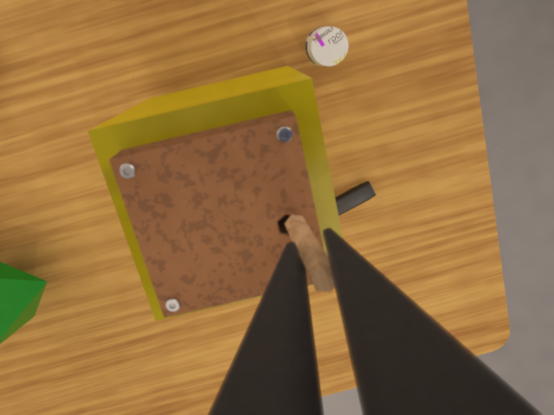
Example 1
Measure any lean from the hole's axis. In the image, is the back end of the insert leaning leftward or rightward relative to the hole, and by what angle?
Rightward, 5°
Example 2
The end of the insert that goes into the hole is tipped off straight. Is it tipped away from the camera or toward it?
away
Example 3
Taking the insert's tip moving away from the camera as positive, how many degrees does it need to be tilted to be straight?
-2°
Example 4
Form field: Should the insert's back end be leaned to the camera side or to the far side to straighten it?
The back end should be leaned 2° to the far side.
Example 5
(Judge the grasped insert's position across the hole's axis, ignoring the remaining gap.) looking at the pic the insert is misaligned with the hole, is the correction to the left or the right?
to the left
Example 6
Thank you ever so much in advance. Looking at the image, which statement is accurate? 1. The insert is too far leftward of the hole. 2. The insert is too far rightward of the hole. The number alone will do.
2
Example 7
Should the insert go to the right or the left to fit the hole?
It should go to the left.
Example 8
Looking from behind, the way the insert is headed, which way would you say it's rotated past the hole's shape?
Counterclockwise.
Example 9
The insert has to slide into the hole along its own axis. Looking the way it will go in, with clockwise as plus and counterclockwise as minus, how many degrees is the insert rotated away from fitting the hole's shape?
-10°
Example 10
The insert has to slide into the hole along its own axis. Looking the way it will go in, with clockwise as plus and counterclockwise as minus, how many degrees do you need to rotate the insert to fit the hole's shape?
+10°
